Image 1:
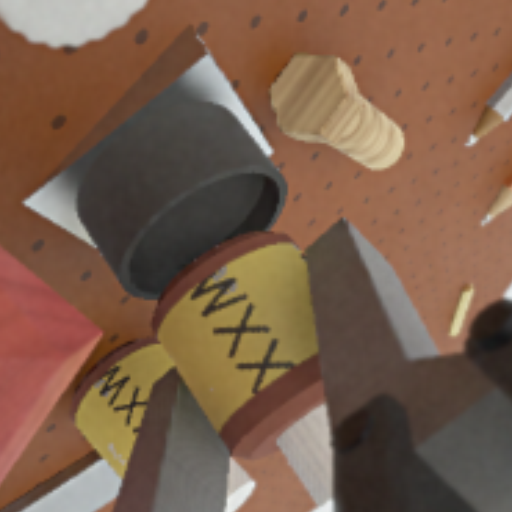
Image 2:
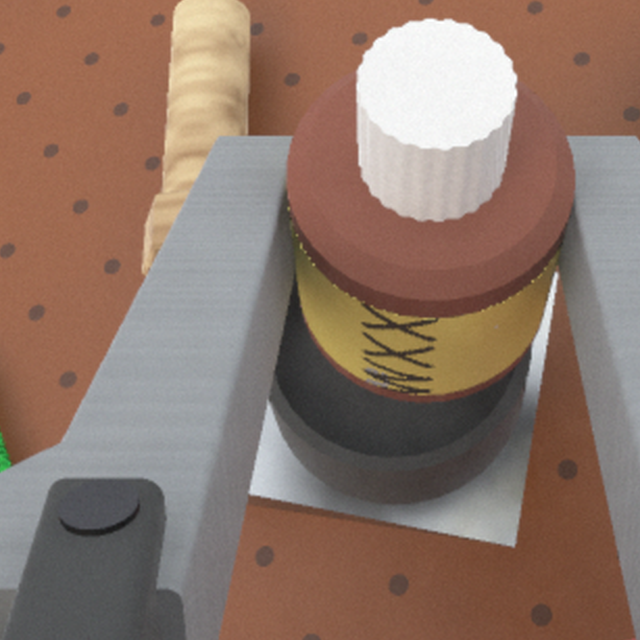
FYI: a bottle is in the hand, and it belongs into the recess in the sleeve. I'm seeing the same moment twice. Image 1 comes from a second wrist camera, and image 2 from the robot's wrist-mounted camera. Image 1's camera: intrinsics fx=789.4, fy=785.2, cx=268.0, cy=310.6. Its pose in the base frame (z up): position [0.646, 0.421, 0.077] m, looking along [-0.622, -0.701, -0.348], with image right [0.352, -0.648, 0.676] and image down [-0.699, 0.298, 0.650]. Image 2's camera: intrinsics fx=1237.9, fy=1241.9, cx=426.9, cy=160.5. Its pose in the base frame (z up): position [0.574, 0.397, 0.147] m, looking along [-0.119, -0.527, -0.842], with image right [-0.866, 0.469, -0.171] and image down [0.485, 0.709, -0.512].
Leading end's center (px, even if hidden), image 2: [422, 293]
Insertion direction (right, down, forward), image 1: [-0.55, -0.76, 0.34]
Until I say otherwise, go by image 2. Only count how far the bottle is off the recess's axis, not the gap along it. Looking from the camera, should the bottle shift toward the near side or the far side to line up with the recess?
Near side
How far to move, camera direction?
2.5 mm toward the camera.
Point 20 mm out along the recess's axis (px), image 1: [273, 330]
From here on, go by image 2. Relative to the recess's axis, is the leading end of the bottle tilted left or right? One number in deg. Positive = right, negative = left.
-2
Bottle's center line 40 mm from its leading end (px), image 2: [436, 84]
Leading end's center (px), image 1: [217, 277]
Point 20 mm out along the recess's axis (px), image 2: [389, 260]
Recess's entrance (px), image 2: [394, 333]
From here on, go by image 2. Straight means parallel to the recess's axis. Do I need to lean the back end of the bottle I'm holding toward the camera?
Yes.
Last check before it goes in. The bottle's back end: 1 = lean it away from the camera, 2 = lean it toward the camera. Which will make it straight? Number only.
2
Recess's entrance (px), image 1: [206, 236]
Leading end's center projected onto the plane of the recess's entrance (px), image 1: [200, 252]
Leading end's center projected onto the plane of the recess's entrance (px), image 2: [423, 312]
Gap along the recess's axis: 5.5 mm
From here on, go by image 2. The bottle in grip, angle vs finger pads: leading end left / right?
Left
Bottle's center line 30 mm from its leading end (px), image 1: [319, 426]
